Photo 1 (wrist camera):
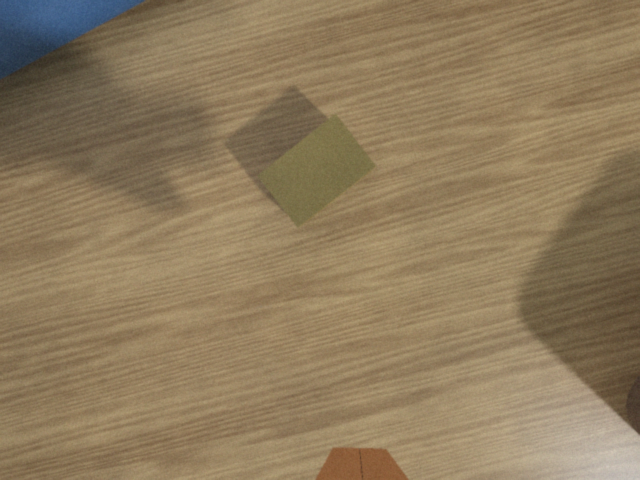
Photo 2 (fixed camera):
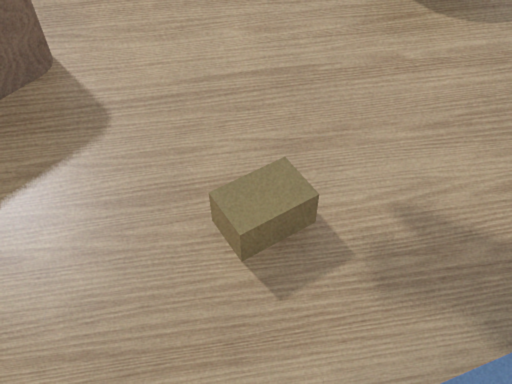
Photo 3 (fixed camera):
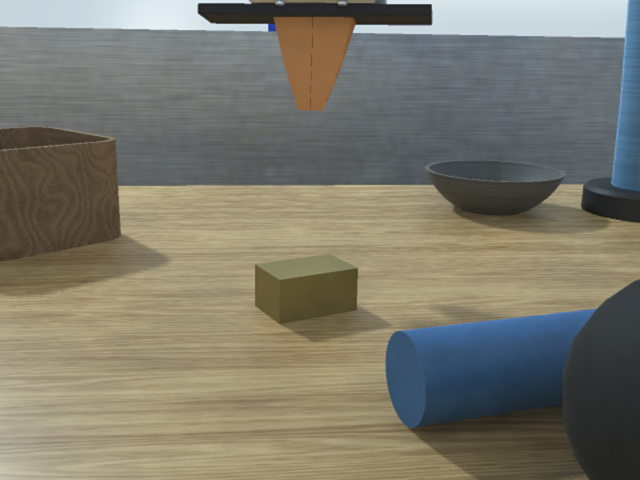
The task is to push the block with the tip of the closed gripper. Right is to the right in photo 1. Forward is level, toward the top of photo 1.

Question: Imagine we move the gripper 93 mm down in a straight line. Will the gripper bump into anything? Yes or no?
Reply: Yes
